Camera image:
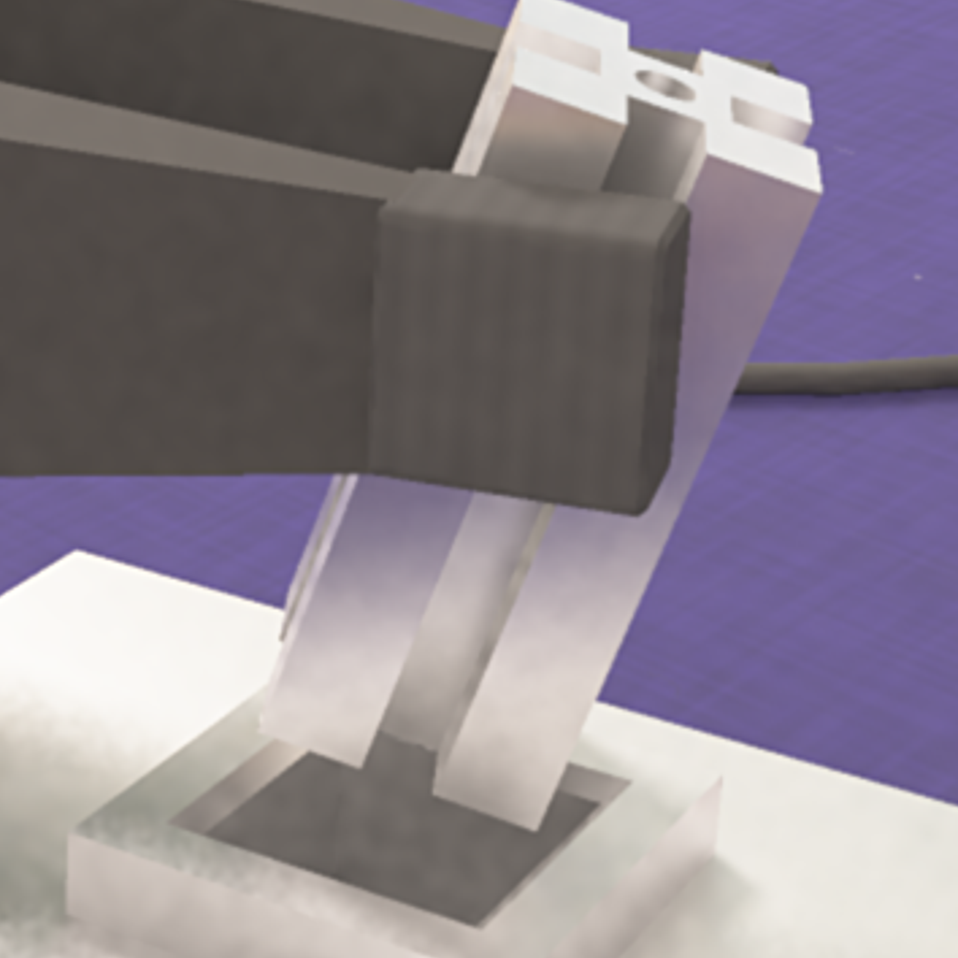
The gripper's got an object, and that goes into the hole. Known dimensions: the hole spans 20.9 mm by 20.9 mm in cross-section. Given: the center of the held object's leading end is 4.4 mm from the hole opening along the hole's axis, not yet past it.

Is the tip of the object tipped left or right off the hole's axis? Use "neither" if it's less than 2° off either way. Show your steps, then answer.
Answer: Tip at (407, 706)
30 mm back along its center line: (558, 344)
If it were straight, that would be at (431, 307)
The difference has a component of 128.2 px right
At about 15.02 px/mm, that's 128.2 / 15.02 = 8.5 mm
Its back end leans asin(8.5 / 30) = 16° that way, so its tip points left
Final answer: Left
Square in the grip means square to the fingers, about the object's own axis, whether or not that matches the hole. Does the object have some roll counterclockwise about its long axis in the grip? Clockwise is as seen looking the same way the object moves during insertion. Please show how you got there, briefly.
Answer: Across its tip, its midline runs from (273, 658) to (541, 754)
Square in the fingers, that would run from (279, 645) to (537, 768)
So it's rolled about 12° counterclockwise
Final answer: Yes
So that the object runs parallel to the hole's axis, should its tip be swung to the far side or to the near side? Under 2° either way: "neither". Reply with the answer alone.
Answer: Near side
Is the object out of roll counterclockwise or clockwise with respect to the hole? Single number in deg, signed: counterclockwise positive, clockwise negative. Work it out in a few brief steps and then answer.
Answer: Across its tip, its midline runs from (273, 658) to (541, 754)
Matched to the hole, that would run from (291, 634) to (527, 780)
So it's rolled about 24° counterclockwise
Final answer: 24
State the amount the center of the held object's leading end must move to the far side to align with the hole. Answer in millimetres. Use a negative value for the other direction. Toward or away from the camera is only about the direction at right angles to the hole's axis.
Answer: -5.8
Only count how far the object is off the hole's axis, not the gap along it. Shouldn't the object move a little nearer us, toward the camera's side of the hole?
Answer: Yes
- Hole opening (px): (403, 801)
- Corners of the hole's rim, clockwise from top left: (196, 820), (343, 704), (603, 783), (471, 912)
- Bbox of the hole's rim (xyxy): [196, 704, 603, 912]
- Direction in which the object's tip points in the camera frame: [-0.30, 0.86, 0.41]
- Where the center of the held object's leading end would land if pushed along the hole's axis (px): (404, 761)
